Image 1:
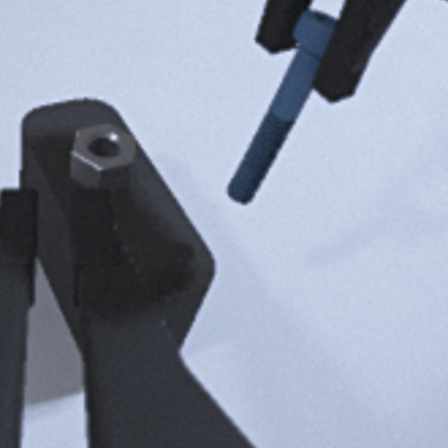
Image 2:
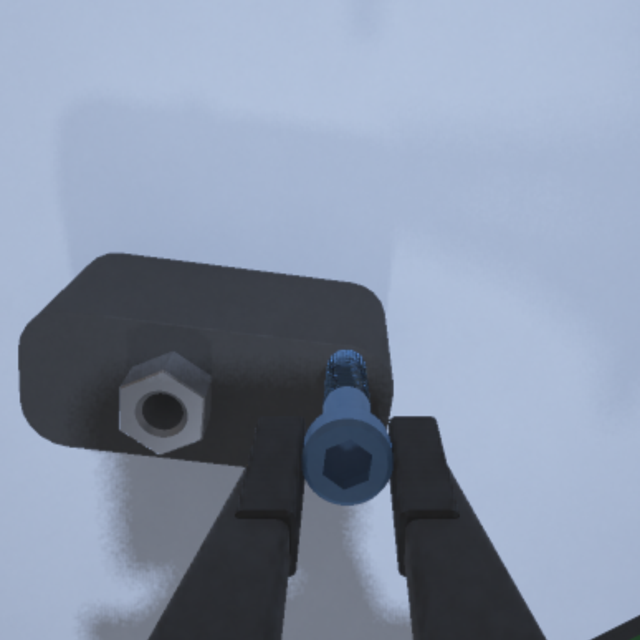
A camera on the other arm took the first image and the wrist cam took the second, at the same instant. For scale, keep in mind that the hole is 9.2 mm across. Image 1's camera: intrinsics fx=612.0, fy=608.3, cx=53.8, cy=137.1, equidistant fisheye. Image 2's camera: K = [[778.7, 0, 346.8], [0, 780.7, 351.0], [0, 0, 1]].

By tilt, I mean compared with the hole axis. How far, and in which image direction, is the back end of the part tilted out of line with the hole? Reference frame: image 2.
3° to the left
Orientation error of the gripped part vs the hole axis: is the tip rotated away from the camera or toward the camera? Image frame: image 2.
away
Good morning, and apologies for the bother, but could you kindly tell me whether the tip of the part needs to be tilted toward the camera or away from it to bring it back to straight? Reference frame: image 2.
Toward
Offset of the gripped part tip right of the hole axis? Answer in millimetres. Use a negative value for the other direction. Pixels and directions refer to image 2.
35.0
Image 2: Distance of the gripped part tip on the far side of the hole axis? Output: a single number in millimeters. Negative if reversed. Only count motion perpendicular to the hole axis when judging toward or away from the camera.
-26.6
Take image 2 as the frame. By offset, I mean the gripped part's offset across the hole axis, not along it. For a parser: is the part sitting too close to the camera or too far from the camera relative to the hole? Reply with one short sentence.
It is too close to the camera.
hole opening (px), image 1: (105, 144)
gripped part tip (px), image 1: (238, 195)
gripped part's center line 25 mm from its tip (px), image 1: (278, 122)
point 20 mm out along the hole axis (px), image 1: (112, 93)
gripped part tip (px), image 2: (346, 368)
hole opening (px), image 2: (161, 414)
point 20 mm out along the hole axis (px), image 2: (139, 462)
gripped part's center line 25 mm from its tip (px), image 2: (346, 403)
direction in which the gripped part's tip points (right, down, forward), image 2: [0.00, -0.22, 0.98]
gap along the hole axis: 10.2 mm
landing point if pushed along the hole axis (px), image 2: (346, 347)
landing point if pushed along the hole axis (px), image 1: (229, 219)
